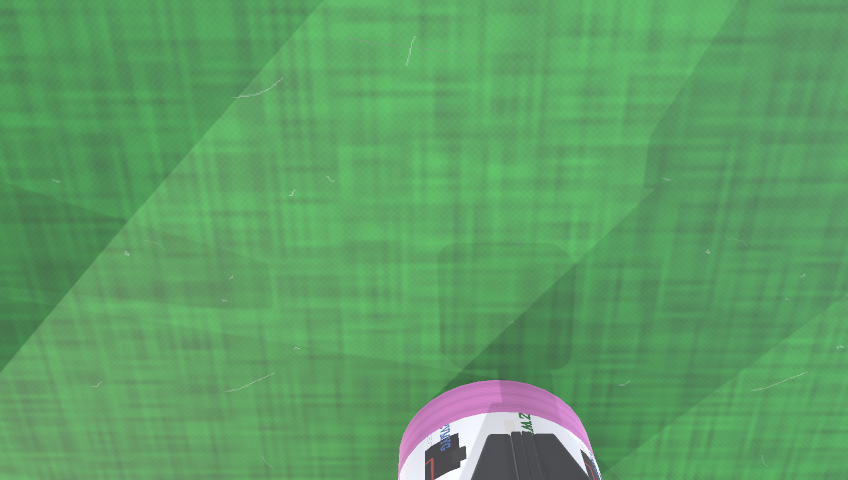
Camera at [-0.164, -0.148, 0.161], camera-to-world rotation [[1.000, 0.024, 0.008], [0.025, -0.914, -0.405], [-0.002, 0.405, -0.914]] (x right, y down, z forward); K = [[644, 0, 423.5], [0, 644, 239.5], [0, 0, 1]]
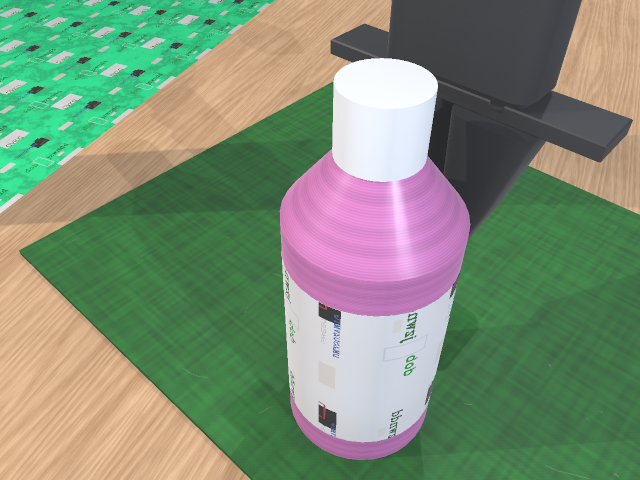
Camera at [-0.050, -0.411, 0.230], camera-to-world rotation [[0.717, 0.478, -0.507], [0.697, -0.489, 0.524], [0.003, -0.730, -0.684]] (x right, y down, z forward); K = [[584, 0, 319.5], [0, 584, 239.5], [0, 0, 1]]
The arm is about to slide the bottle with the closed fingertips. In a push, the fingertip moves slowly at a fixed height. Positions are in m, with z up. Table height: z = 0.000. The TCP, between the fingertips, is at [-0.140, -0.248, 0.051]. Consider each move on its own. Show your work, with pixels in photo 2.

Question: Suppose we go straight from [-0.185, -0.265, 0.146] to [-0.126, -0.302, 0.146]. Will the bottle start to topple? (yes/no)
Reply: Center of mass: [366, 302]
Path: [334, 26] to [400, 133]
The push is 0.146 m up, and the edge of the base is 0.030 m past the center of mass.
Tipping takes table friction over about 0.2, and most tables have more.
Answer: yes

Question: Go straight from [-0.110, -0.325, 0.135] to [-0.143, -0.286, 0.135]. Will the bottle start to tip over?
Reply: Center of mass: [366, 302]
Path: [390, 235] to [386, 122]
The push is 0.135 m up, and the edge of the base is 0.030 m past the center of mass.
Tipping takes table friction over about 0.2, and most tables have more.
Answer: Yes
